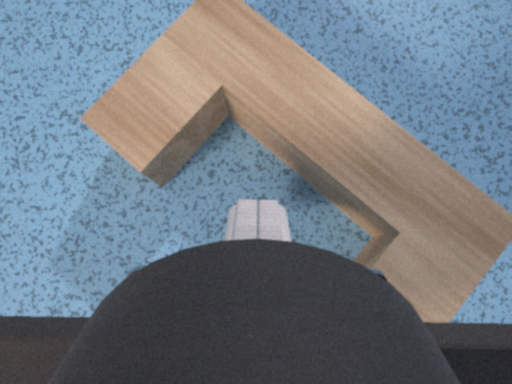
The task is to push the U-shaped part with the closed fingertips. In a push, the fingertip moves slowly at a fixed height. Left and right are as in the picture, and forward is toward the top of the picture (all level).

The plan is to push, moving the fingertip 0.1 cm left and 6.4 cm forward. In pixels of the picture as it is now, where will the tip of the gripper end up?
[254, 41]

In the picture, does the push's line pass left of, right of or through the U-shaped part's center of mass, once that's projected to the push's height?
Left of it

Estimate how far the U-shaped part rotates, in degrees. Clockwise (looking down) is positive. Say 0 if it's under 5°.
21
